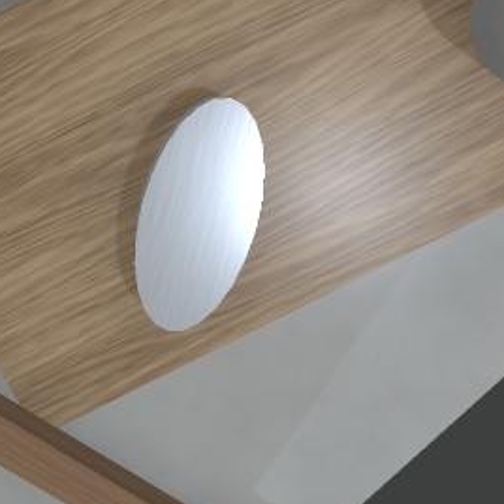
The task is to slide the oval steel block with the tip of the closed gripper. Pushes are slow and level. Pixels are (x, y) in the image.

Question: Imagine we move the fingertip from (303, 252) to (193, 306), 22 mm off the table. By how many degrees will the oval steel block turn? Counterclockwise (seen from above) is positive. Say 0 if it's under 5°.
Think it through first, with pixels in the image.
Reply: In the image, it goes mostly left.
The center of mass is at (196, 213).
The push's line passes below the center of mass.
Pushing left, below the center of mass, turns it clockwise.
Answer: -16
